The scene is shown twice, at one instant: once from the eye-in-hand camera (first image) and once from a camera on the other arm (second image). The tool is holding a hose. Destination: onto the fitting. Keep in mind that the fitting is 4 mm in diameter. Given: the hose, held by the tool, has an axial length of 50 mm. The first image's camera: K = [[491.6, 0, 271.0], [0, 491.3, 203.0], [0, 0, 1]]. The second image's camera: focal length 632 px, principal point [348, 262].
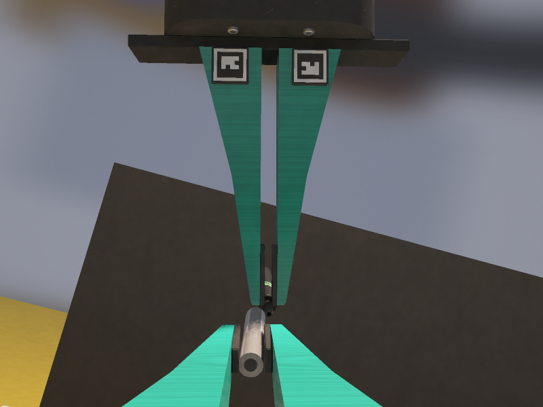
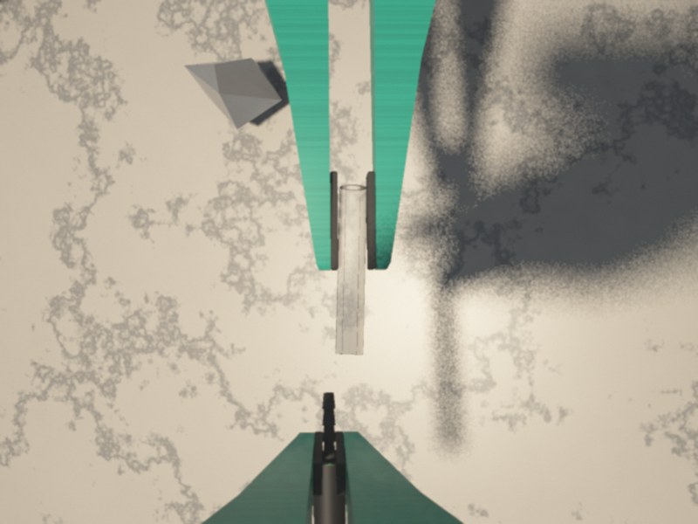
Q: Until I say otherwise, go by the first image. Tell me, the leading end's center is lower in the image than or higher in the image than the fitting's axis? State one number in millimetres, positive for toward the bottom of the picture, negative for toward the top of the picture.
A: -2

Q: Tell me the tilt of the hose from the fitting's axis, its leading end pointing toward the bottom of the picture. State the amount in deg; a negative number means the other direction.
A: -3
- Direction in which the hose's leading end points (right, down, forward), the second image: [-0.02, 0.99, -0.13]
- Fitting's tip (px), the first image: [269, 314]
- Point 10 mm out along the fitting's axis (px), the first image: [269, 320]
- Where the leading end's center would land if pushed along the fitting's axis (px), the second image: [349, 393]
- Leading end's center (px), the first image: [255, 316]
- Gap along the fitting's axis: 11 mm
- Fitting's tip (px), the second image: [328, 392]
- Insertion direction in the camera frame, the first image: [-0.04, -0.03, 1.00]

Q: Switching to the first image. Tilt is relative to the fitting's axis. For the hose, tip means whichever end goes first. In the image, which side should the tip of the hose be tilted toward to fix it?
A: Left

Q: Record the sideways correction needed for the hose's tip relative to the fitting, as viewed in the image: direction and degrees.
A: Left, 2°
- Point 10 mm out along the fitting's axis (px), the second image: [328, 358]
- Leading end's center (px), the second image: [349, 354]
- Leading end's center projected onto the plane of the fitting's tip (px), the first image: [255, 309]
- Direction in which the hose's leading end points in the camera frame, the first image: [0.00, -0.09, 1.00]
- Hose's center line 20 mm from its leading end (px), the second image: [350, 285]
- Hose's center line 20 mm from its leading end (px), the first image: [253, 333]

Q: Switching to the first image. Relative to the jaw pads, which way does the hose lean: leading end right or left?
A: Right
